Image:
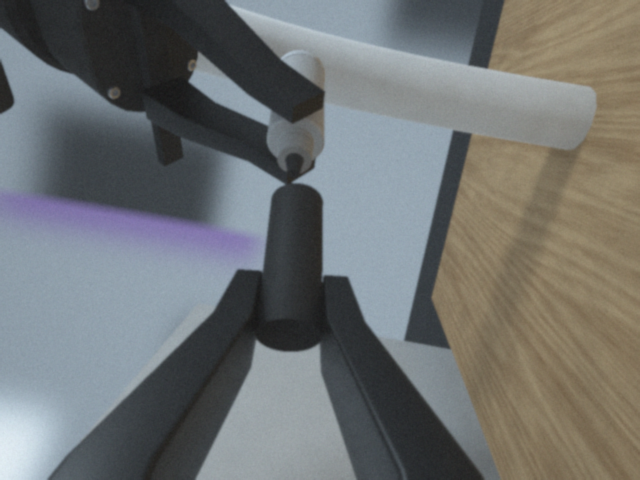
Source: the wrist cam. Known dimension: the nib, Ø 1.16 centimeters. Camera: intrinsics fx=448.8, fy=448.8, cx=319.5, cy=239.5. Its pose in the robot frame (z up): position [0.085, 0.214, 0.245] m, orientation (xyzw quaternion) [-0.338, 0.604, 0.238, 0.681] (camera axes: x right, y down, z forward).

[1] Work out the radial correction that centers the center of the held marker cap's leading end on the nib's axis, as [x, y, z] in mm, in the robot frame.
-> [-0.2, -0.9, 1.5]

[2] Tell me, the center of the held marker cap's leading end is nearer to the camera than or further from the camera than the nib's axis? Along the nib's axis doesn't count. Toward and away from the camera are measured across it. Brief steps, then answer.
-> Leading end at (297, 201), nib at (293, 173)
Gap along the axis ≈ 11.1 mm
Pushed straight on, it lands at (298, 176)
Its miss has a component of 2.3 px further from the camera
Scale that way ≈ 2.59 px/mm
Offset = 2.3 / 2.59 = 0.9 mm
=> further

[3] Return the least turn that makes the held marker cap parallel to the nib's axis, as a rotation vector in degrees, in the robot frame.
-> [0, 0, 0]

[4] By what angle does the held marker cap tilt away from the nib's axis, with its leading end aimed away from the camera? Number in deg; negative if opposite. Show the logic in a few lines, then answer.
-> If it were straight, the held marker cap would be seen about 44° from end-on
It's seen about 44° from end-on
Its tail end leans 44 - 44 = 0°
=> 0

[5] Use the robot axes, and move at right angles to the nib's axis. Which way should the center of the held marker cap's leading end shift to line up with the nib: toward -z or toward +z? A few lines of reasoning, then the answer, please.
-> Move to the right ≈ -1.5 mm, along [0.15, 0.01, -0.99]
Move further from the camera ≈ -0.9 mm, along [0.00, 1.00, 0.01]
z: -1.5 × -0.99 + -0.9 × 0.01 = 1.5 mm
=> +z
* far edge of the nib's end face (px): (293, 177)
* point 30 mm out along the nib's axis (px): (288, 251)
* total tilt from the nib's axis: 0°
